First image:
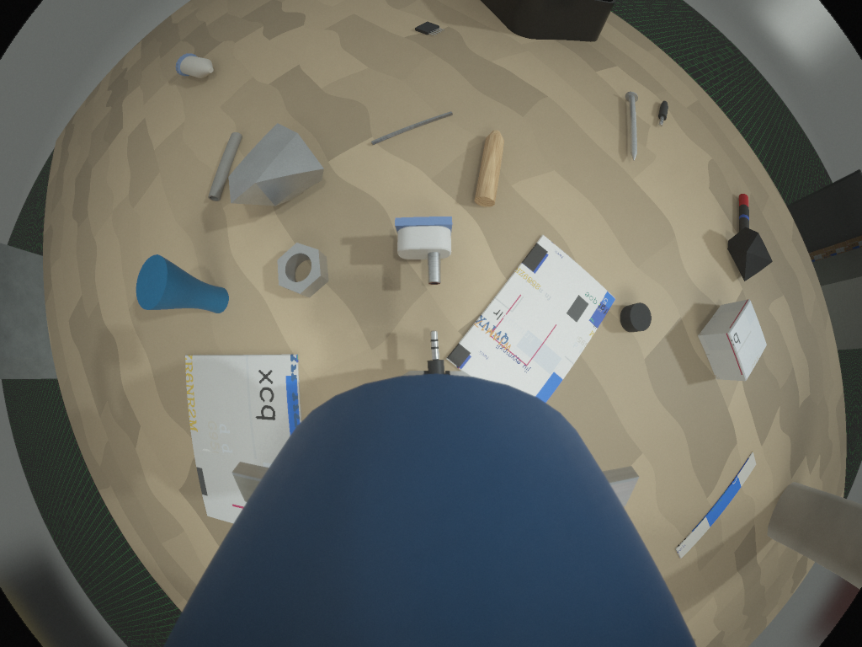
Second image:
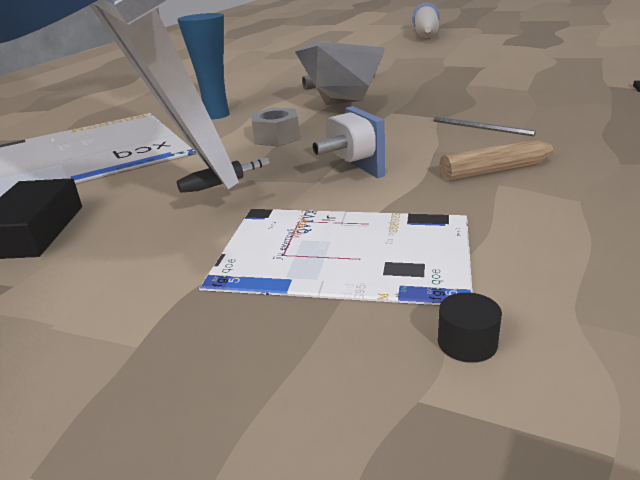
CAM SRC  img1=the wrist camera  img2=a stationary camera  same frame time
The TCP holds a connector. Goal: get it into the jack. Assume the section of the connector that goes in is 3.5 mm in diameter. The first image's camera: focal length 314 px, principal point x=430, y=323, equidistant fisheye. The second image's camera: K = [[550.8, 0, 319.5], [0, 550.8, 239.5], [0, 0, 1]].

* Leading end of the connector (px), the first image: x=433, y=330
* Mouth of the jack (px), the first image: x=434, y=283
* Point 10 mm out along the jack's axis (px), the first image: x=434, y=303
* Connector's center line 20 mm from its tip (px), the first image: x=436, y=372
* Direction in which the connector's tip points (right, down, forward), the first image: [-0.06, -0.99, 0.09]
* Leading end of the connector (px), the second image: x=268, y=160
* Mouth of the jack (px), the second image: x=315, y=148
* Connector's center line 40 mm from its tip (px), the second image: x=180, y=186
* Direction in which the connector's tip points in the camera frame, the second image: [0.85, -0.32, 0.42]
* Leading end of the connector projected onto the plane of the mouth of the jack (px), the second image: x=314, y=149
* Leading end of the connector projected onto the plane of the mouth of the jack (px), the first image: x=433, y=283
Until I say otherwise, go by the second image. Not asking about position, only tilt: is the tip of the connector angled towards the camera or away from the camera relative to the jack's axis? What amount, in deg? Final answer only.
Away, 3°
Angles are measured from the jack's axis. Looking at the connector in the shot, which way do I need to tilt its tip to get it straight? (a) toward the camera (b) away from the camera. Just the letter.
a
